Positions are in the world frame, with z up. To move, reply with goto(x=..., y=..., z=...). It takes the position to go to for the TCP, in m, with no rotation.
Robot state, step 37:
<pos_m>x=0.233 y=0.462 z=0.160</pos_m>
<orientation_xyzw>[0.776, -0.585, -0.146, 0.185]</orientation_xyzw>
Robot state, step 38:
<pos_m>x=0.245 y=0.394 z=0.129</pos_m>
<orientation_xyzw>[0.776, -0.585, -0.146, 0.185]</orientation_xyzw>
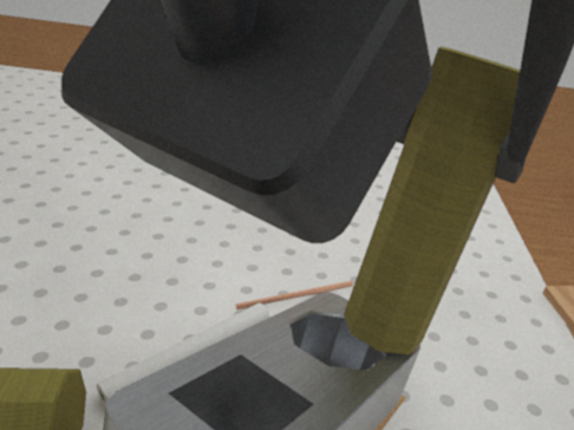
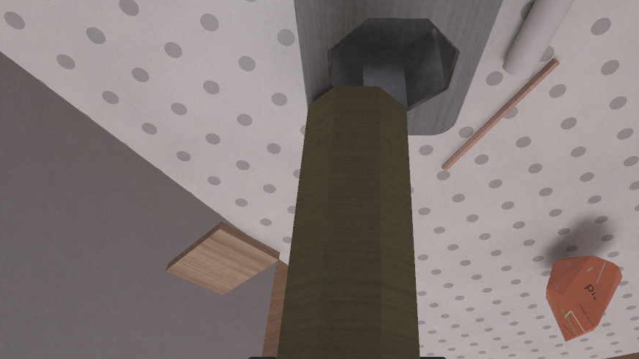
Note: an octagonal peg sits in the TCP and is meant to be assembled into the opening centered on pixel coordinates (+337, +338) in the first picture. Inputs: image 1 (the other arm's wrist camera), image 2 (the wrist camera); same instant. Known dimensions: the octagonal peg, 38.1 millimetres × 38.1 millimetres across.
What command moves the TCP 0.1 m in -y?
goto(x=0.245, y=0.294, z=0.129)
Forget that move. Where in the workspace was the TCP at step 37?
x=0.233 y=0.462 z=0.160
